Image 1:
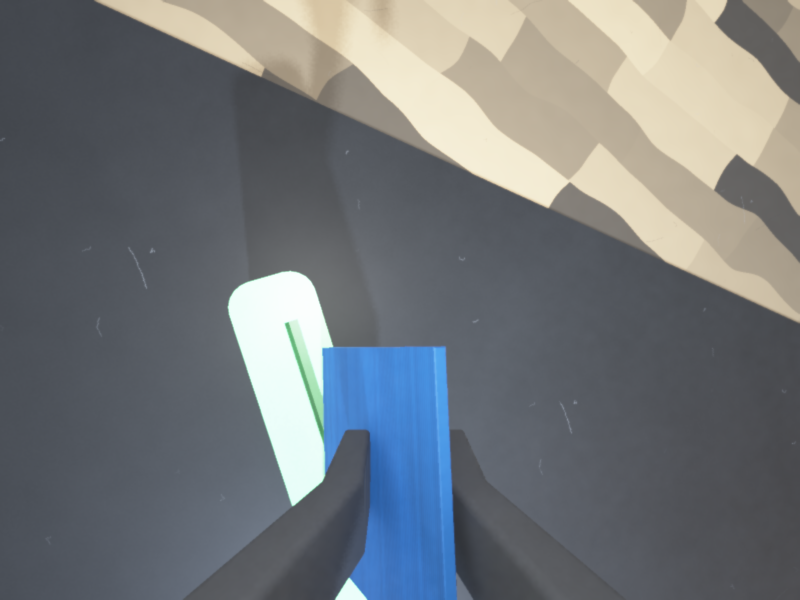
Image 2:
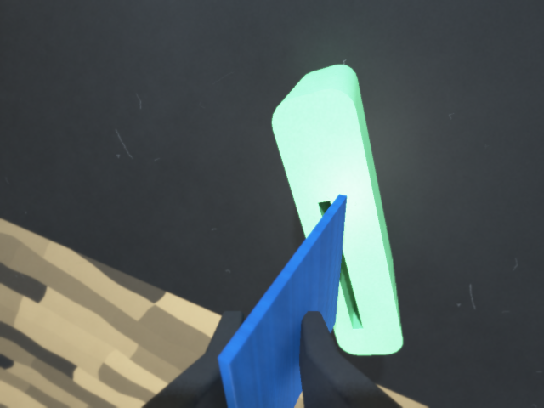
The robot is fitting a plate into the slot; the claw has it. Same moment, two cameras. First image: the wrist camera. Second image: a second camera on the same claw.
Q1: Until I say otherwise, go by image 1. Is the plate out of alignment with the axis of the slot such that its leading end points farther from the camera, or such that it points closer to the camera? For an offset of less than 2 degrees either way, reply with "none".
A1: farther
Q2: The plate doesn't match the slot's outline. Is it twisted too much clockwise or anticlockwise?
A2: clockwise
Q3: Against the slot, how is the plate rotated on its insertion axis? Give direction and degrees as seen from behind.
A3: Clockwise 17°
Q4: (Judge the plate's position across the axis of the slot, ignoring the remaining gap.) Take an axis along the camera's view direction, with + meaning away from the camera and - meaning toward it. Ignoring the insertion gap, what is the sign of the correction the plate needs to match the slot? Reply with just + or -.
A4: -
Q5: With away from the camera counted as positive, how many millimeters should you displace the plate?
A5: -8 mm
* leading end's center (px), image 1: x=328, y=445
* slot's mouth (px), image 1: x=319, y=411
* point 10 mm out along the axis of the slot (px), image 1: x=320, y=420
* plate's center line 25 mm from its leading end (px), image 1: x=364, y=467
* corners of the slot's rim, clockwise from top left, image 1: x=284, y=322, x=297, y=318, x=354, y=497, x=342, y=502
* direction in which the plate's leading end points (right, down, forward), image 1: [-0.49, 0.10, 0.87]
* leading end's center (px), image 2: x=337, y=265
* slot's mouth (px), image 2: x=342, y=271
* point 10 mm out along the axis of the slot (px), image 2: x=341, y=290
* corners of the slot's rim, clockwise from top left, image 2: x=318, y=203, x=329, y=201, x=363, y=328, x=352, y=329
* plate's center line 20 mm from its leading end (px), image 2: x=312, y=309
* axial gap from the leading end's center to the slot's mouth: 7 mm
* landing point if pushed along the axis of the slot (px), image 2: x=338, y=252
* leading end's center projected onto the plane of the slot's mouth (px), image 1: x=326, y=437
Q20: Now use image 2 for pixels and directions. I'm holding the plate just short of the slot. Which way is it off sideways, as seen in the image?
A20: Left.
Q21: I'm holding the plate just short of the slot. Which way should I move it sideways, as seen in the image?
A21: Right.
